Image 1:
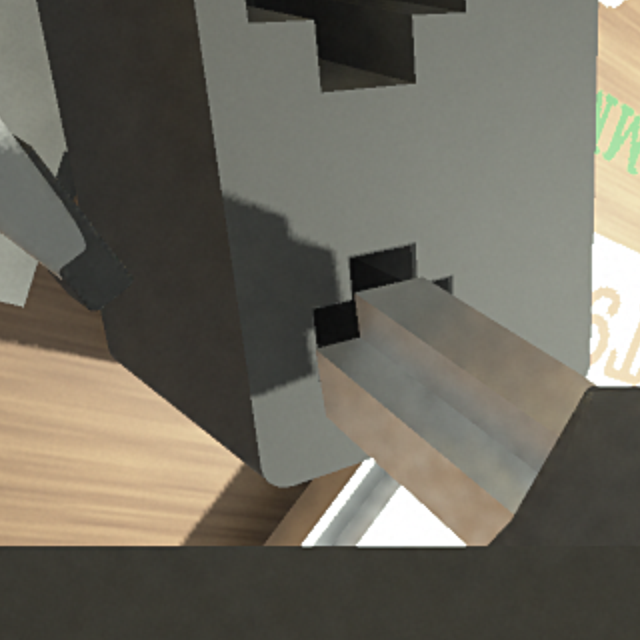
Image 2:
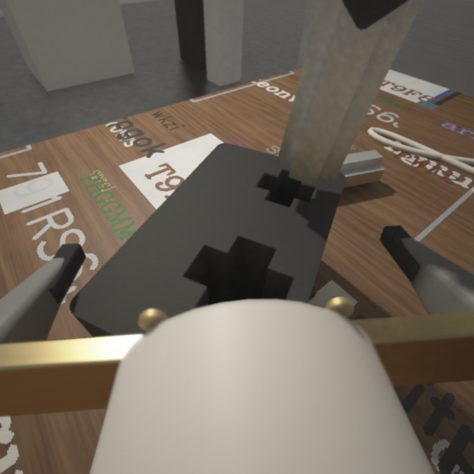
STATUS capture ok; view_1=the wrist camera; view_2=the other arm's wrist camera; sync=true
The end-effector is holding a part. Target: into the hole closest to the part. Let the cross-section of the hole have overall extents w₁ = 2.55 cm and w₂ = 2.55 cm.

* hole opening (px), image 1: [387, 326]
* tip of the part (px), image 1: [397, 361]
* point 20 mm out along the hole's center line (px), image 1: [458, 364]
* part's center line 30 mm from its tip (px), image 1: [500, 439]
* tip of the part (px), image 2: [307, 165]
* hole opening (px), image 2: [286, 186]
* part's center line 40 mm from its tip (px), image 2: [346, 61]
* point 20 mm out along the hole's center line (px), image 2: [293, 148]
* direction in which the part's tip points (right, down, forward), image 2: [-0.13, 0.65, 0.75]
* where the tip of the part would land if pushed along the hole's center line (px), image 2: [300, 191]
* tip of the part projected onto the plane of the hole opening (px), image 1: [348, 333]
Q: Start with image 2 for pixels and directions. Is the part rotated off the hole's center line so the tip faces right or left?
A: left
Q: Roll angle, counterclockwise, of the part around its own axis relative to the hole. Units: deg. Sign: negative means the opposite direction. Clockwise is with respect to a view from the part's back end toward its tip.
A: 2.9
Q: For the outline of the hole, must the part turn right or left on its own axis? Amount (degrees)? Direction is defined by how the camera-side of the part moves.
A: left, 2.9°
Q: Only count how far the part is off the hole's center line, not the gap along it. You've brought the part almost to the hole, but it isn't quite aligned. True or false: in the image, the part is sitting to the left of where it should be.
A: False
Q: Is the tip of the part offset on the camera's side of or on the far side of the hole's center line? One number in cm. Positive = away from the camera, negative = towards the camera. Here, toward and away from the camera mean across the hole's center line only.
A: -0.2
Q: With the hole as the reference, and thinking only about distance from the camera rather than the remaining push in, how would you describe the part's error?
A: Closer to the camera than the target
